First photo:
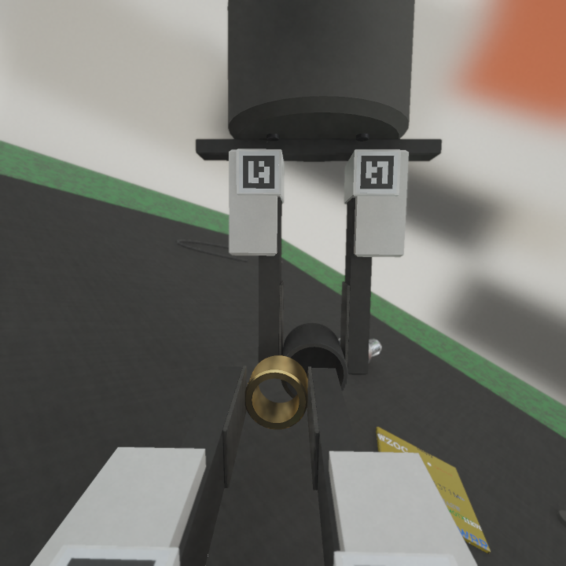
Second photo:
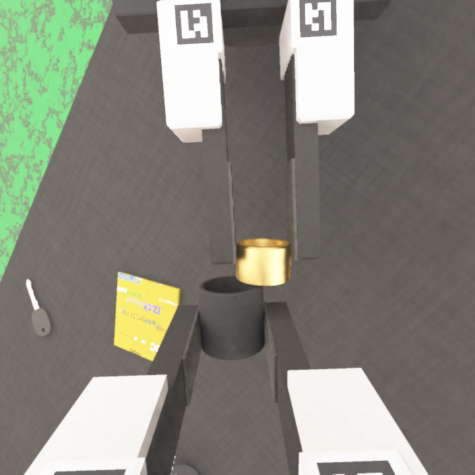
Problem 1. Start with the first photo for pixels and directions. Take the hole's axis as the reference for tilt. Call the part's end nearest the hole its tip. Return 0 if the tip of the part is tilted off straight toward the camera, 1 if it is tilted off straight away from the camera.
1
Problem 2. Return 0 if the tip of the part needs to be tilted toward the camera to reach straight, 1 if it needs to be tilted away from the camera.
0
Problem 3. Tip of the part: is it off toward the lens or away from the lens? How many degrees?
Away from the lens, 2°
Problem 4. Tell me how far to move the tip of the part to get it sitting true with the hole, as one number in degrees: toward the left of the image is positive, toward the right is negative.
2°
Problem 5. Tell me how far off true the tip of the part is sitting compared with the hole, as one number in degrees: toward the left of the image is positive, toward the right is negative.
-2°
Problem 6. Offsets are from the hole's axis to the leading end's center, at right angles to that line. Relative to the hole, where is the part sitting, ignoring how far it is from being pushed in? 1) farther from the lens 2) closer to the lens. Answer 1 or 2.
1
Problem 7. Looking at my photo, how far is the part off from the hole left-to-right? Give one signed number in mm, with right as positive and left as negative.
-13.2 mm
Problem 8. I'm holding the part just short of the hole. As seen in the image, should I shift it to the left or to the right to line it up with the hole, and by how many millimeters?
To the right, 13.2 mm
